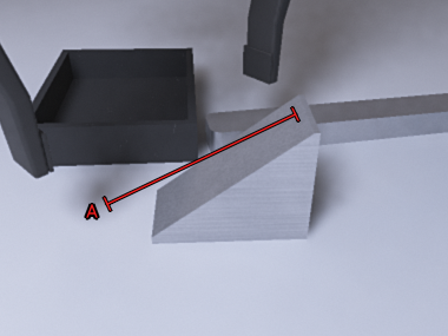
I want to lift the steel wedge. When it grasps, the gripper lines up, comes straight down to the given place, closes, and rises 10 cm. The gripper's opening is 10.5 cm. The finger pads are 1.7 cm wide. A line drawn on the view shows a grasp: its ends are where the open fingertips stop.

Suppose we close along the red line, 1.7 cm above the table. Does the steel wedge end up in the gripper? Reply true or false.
false
